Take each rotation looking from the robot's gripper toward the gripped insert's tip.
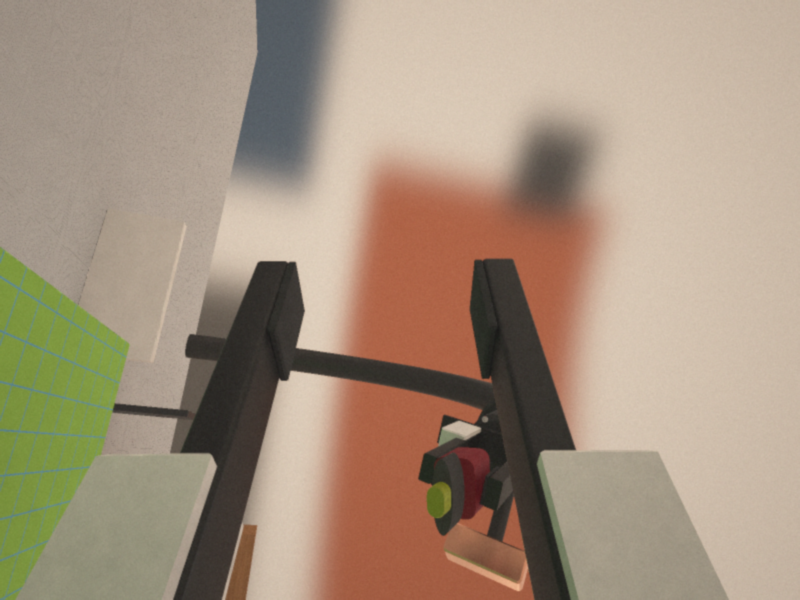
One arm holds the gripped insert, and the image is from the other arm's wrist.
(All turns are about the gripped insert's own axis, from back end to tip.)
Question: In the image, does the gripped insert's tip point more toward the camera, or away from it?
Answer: toward
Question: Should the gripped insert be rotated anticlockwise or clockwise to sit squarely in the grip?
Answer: anticlockwise
